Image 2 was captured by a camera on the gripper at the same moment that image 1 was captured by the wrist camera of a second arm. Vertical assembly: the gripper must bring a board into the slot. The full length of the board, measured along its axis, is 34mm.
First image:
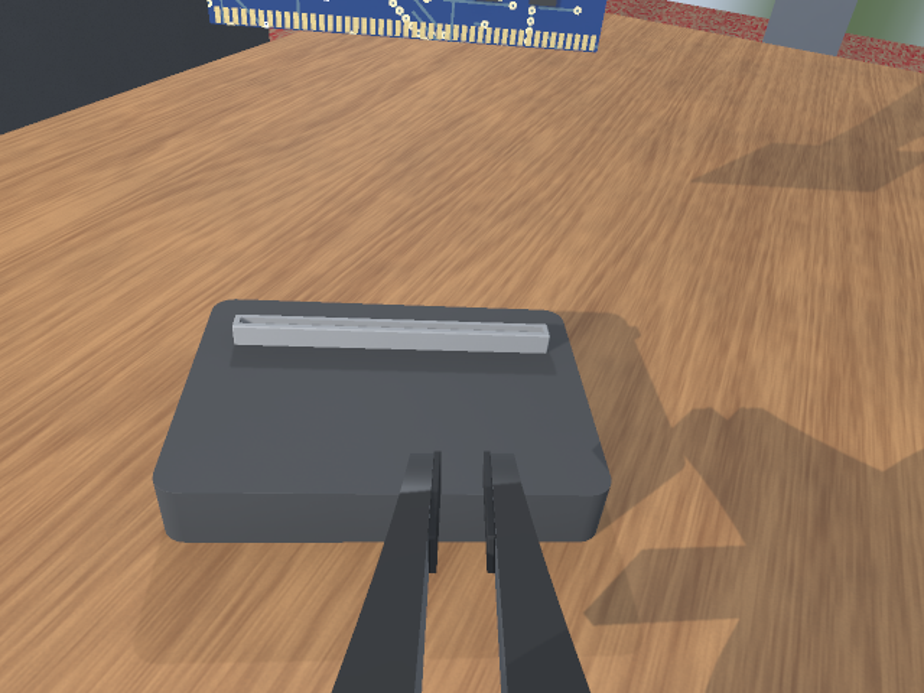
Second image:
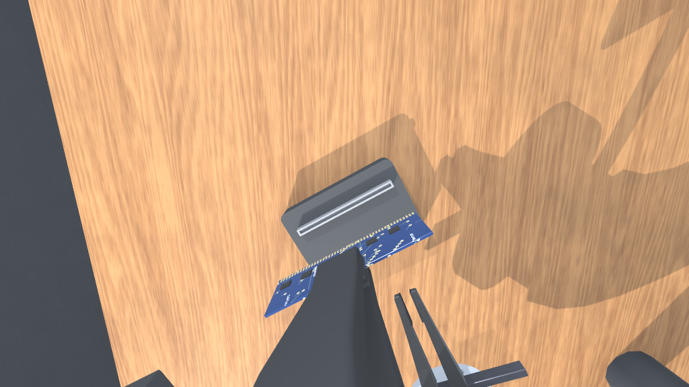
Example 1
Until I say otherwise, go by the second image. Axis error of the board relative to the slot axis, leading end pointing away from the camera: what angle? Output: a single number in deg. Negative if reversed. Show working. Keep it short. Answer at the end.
If it were straight, the board would be seen about 24° from end-on
It's seen about 24° from end-on
Its tail end leans 24 - 24 = 0°
Answer: 0

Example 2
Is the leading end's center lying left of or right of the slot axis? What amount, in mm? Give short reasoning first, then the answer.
Leading end at x=345, y=247, slot at x=344, y=209
Gap along the axis ≈ 86.1 mm
Pushed straight in, it lands at x=345, y=208
Its miss has a component of 0.7 px right
Scale that way ≈ 1.09 px/mm
Offset = 0.7 / 1.09 = 0.6 mm
Answer: right, 0.6 mm

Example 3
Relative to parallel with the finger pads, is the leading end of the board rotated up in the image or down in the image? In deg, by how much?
Can't tell exactly from this view: somewhere between 18° up and 18° down. A closer look or another angle would help.

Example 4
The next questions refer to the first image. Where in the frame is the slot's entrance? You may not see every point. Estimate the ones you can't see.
x=395, y=324

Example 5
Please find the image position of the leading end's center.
x=409, y=37

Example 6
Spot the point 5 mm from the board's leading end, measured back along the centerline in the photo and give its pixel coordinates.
x=409, y=16

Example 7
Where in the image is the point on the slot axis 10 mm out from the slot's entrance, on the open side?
x=396, y=298

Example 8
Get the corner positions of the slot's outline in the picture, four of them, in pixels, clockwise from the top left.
x=244, y=317, x=539, y=326, x=540, y=332, x=242, y=323

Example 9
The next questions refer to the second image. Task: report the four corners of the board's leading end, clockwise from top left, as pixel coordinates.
x=282, y=278, x=410, y=212, x=411, y=215, x=284, y=280

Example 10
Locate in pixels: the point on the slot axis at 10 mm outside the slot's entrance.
x=344, y=212

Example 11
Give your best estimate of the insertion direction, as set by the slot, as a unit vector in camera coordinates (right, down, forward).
[0.00, -0.22, 0.98]

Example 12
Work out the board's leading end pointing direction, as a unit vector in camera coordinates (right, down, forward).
[0.00, -0.22, 0.98]

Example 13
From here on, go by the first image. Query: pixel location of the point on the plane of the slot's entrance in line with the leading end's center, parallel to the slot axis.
x=397, y=325
